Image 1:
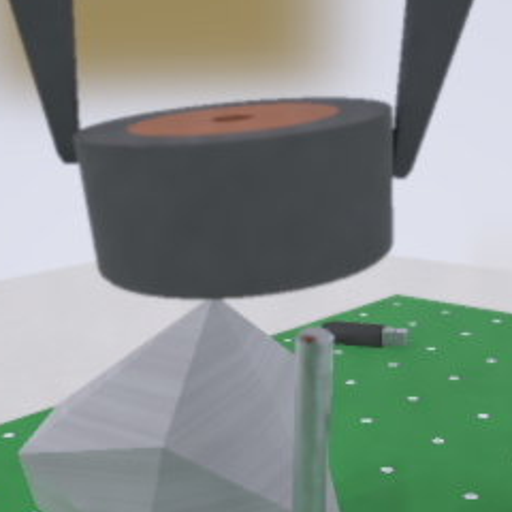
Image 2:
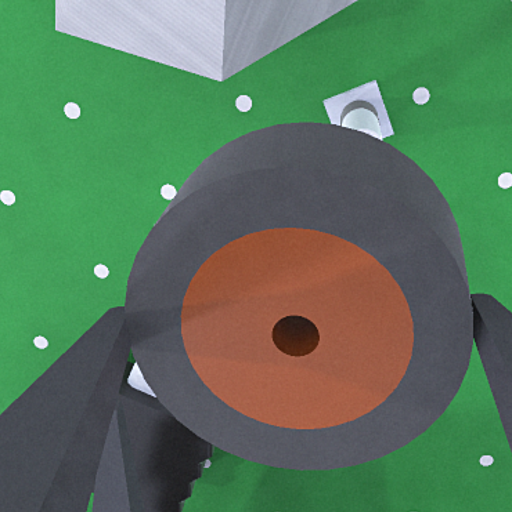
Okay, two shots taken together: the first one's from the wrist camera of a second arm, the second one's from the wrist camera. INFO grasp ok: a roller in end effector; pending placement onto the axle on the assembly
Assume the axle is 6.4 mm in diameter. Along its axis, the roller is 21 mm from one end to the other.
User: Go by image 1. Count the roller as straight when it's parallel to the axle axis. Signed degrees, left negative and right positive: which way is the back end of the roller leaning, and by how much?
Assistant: -5°
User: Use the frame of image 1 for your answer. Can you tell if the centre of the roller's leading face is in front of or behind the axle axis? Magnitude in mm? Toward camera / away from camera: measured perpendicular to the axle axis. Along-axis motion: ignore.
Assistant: Behind, 3.0 mm
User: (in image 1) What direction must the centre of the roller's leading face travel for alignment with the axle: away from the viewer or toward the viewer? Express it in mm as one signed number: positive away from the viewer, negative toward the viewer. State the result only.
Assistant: -3.0
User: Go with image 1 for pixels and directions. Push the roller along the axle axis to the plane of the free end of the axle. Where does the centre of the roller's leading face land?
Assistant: (246, 324)
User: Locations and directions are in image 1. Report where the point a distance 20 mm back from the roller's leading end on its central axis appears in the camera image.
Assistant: (233, 123)
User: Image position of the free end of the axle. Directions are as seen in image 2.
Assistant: (378, 256)
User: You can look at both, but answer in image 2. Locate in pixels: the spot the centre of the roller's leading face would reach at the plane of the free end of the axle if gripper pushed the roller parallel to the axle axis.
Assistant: (312, 239)
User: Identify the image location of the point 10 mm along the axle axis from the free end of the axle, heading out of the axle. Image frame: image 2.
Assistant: (381, 282)
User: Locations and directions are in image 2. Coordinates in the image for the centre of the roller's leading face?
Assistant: (311, 270)
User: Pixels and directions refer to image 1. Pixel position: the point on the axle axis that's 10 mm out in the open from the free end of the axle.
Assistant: (317, 272)
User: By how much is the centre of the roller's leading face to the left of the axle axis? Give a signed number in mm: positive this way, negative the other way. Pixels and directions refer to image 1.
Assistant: 11.7
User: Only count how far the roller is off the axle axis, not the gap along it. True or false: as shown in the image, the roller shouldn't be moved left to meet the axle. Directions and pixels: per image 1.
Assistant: True
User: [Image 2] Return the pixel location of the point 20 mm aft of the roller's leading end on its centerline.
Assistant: (296, 333)
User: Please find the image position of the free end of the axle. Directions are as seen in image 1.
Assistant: (315, 331)
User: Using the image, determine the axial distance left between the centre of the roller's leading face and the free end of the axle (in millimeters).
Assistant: 12.0 mm
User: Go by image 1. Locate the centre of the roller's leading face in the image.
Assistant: (245, 254)
